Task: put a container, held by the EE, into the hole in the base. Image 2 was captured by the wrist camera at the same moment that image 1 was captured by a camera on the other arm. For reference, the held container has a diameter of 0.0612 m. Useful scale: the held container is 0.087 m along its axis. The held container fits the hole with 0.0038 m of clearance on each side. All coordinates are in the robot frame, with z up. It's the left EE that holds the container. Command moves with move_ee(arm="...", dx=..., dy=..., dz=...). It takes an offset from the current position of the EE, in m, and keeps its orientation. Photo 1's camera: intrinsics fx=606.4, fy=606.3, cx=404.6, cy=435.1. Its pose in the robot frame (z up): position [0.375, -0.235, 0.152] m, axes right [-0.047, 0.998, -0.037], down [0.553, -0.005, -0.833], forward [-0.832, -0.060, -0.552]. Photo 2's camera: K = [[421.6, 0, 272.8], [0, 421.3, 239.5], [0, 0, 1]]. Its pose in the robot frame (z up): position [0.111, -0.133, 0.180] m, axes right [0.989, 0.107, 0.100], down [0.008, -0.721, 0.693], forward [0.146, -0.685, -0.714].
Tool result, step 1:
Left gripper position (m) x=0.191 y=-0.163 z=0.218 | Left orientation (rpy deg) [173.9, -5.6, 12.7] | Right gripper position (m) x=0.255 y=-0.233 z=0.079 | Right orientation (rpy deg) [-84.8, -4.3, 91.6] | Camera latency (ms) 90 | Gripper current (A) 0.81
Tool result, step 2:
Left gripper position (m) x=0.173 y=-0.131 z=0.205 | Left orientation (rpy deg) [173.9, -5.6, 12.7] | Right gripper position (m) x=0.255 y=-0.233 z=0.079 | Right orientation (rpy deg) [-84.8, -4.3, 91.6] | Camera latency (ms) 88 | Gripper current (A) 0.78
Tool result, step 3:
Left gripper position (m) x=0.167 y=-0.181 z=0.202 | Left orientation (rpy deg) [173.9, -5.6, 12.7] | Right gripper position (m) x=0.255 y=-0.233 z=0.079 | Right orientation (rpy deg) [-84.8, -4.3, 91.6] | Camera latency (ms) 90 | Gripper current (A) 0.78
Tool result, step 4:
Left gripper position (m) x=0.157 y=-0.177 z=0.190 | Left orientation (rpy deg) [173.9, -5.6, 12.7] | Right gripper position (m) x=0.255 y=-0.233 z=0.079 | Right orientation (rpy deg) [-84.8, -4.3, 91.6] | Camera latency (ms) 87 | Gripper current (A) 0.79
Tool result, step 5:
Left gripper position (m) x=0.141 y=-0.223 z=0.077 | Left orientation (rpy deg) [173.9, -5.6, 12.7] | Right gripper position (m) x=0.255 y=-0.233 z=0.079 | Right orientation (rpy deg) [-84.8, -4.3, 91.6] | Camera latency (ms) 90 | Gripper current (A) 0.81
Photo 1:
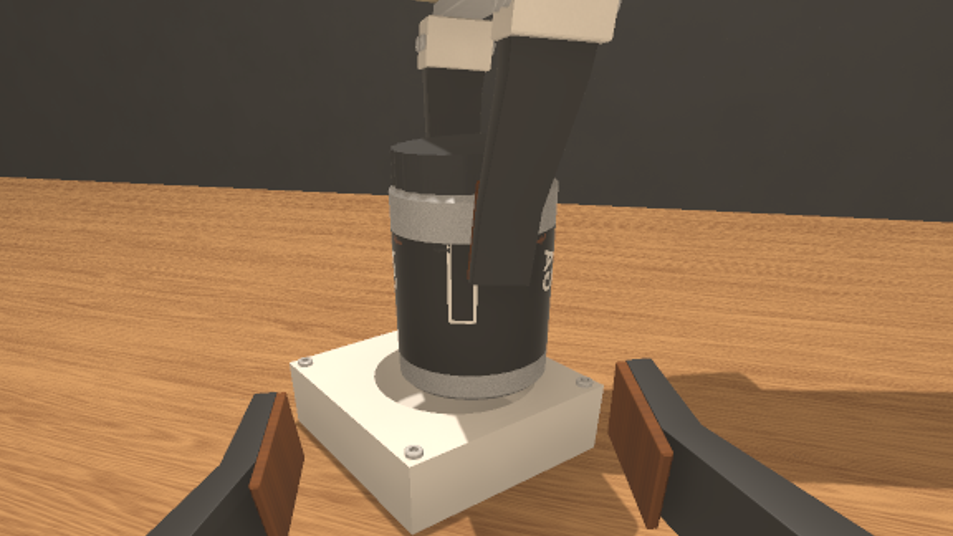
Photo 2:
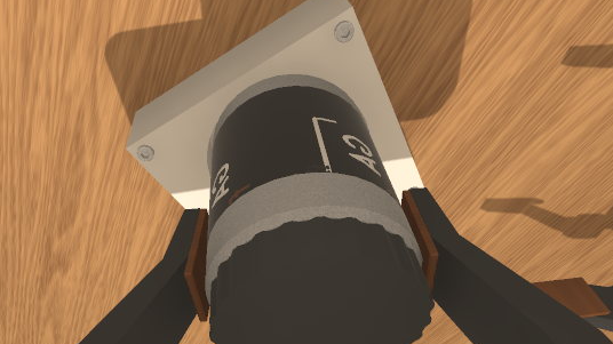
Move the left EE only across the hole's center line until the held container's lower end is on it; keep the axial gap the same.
move_ee(arm="left", dx=0.001, dy=-0.007, dz=0.000)
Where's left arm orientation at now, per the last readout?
[173.9, -5.6, 12.7]
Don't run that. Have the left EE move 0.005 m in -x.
move_ee(arm="left", dx=-0.005, dy=0.000, dz=0.000)
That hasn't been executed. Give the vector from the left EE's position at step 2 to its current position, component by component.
x=-0.032 y=-0.092 z=-0.128
